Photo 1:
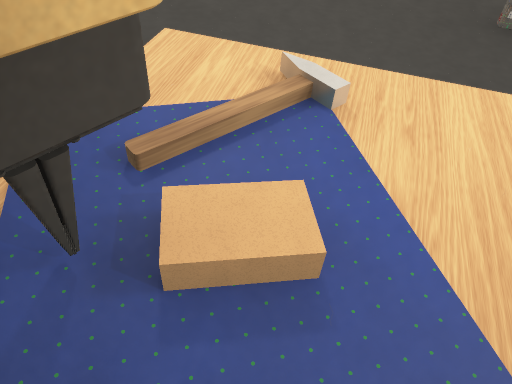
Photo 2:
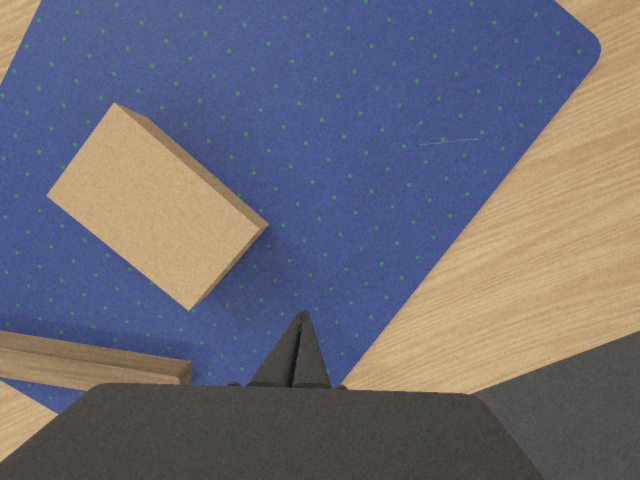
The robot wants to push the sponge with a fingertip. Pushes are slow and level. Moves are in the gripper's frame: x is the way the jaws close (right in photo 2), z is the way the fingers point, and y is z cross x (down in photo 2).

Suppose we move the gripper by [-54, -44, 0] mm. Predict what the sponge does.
It slides along with almost no turn.
